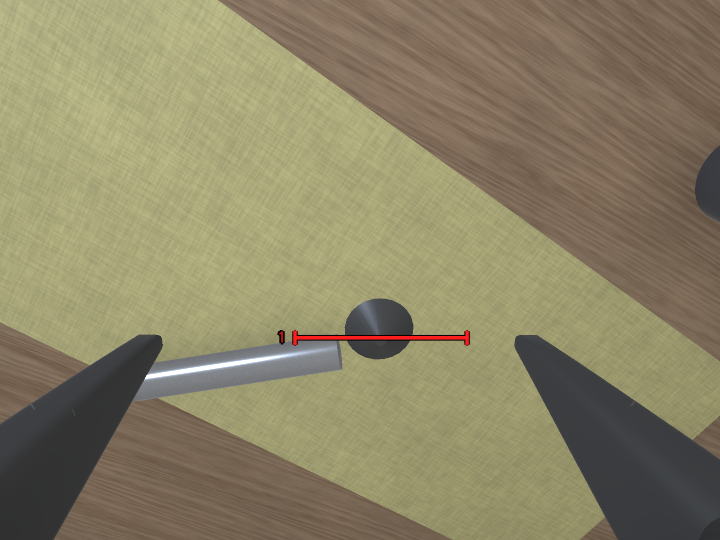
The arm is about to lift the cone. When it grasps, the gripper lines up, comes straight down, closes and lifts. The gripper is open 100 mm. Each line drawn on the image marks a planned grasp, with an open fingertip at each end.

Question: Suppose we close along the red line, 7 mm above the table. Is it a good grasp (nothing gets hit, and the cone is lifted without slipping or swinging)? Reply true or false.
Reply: false

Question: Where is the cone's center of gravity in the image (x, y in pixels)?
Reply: (379, 332)
